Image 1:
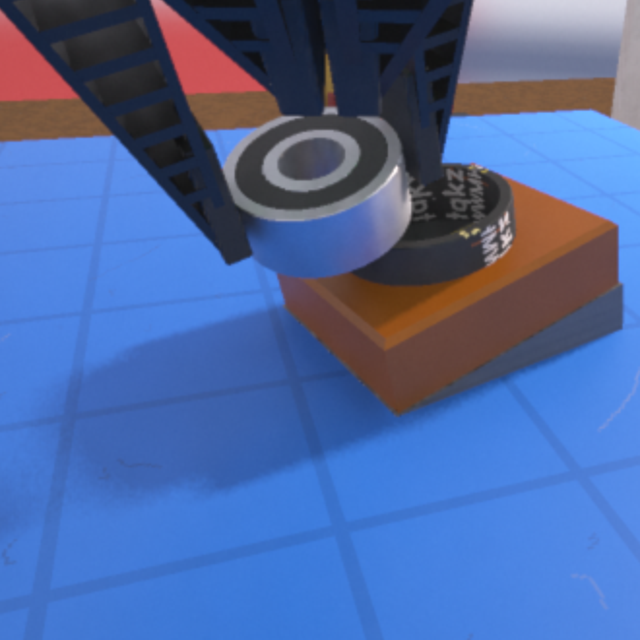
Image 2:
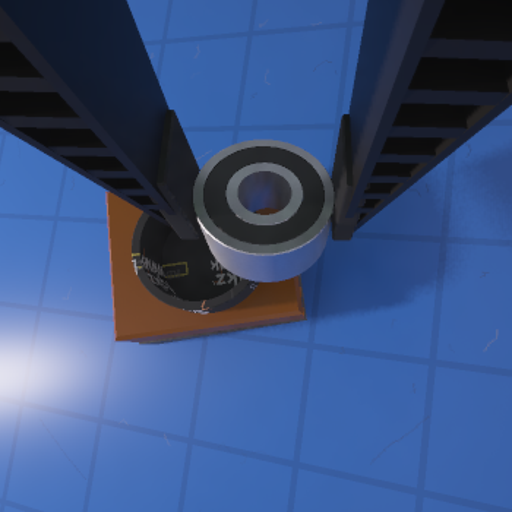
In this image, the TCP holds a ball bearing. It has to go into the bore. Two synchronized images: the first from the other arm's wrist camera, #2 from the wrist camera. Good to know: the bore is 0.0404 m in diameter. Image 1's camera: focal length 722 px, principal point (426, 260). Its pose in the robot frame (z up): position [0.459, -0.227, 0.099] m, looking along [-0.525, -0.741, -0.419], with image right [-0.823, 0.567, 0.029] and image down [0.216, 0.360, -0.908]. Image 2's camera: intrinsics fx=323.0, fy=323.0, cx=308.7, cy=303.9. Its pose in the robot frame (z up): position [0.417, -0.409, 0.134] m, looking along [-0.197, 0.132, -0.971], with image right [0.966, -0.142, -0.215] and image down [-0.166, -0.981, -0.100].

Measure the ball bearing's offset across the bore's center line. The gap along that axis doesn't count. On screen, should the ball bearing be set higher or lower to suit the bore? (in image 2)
lower
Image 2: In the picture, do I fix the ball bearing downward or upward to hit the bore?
Fix it downward in the picture.
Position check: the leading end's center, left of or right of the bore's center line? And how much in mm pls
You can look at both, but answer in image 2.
right, 25 mm
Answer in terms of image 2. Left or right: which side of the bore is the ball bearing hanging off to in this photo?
right
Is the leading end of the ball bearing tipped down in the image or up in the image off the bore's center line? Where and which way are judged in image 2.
down
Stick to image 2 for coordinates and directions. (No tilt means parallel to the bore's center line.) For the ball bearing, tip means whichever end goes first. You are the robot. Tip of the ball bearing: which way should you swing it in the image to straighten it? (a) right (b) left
a
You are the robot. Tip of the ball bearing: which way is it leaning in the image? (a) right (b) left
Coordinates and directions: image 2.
b
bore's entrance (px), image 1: (420, 200)
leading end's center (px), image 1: (327, 215)
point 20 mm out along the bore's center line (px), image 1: (408, 126)
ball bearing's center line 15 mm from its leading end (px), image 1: (313, 165)
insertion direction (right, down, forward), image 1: [0.14, 0.84, 0.52]
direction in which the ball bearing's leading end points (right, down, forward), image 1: [0.11, 0.70, 0.71]
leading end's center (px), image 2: (267, 227)
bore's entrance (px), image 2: (197, 243)
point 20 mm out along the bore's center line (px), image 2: (172, 221)
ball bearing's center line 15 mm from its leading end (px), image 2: (265, 196)
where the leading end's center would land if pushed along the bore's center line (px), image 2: (270, 233)
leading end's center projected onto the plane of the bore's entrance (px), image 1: (332, 239)
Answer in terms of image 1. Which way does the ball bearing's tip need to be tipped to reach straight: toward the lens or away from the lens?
Toward the lens, by 14°.
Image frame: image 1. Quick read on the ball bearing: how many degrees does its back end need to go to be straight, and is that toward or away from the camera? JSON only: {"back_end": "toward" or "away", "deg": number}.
{"back_end": "away", "deg": 14}
